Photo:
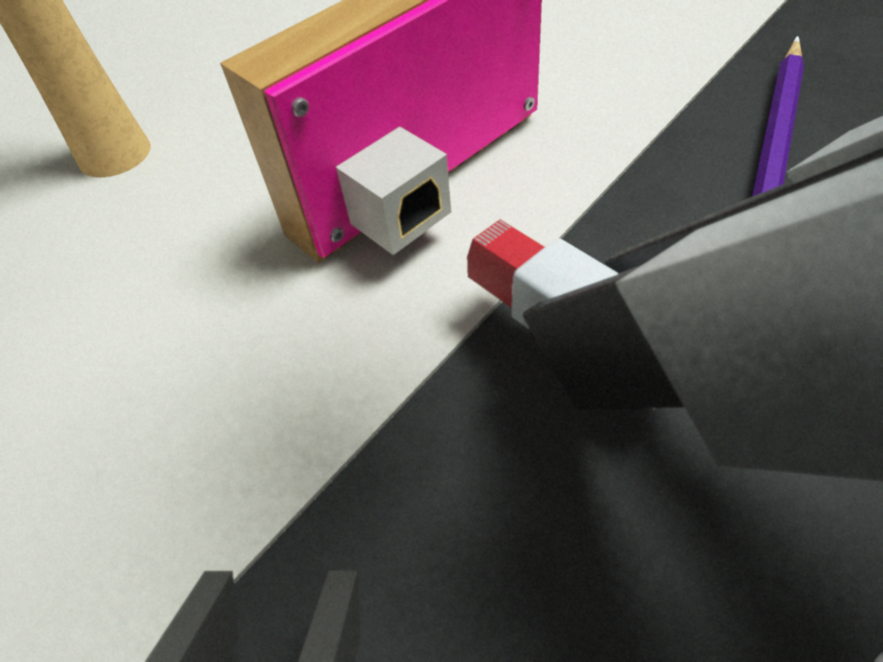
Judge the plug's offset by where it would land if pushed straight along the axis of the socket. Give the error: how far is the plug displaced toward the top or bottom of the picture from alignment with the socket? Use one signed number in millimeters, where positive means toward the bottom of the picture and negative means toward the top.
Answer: -1 mm

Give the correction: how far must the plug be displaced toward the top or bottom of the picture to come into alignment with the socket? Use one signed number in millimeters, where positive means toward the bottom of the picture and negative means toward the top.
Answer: +1 mm

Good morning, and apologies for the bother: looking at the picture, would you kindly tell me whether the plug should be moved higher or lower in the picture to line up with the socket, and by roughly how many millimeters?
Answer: Lower, by 1 mm
